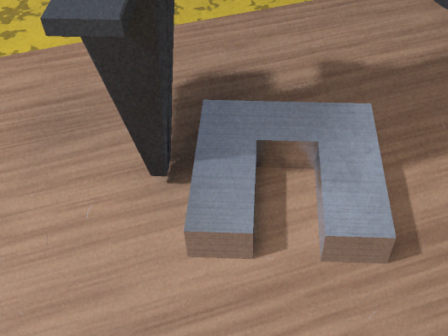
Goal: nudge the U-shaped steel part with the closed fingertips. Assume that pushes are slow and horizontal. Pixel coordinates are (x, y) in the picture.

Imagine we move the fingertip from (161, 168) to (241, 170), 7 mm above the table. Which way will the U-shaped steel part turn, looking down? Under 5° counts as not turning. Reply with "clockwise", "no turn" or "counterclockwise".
no turn

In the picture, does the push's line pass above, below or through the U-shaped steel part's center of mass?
Through it

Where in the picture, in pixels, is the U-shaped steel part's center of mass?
(286, 167)
